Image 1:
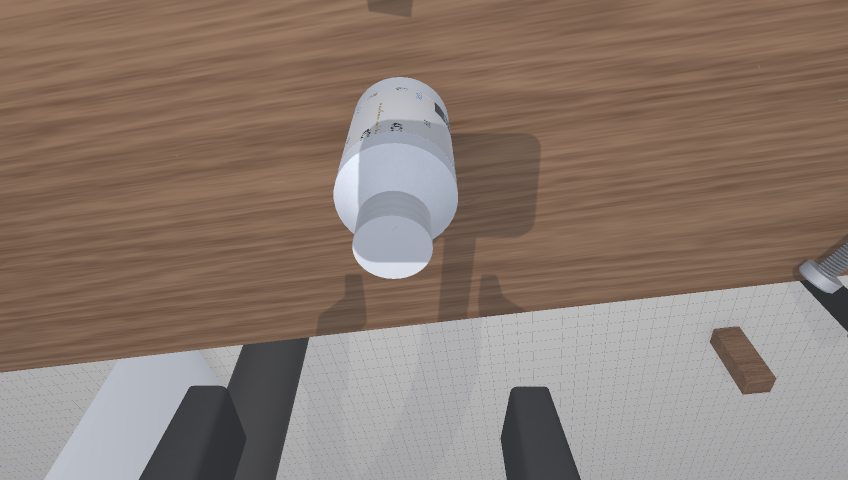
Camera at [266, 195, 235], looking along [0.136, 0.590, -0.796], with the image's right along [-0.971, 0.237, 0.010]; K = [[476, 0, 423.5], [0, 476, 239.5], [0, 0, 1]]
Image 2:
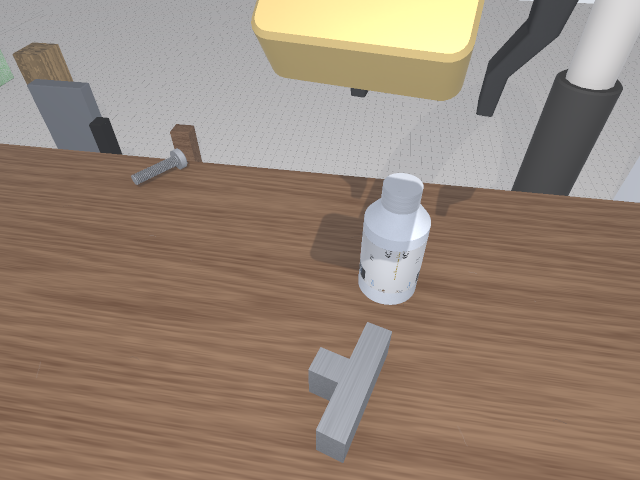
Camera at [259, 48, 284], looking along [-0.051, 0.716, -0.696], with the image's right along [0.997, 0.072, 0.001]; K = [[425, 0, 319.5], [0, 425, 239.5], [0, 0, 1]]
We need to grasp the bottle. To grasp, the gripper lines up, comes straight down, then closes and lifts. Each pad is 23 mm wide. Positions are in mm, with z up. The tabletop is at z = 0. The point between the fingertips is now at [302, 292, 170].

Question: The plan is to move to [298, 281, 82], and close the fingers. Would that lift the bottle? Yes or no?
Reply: Yes

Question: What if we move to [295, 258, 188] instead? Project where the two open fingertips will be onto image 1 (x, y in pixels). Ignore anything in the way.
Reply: [143, 395] and [535, 396]

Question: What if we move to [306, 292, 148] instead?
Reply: [247, 347] and [479, 348]

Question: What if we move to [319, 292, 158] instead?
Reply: [193, 384] and [436, 384]
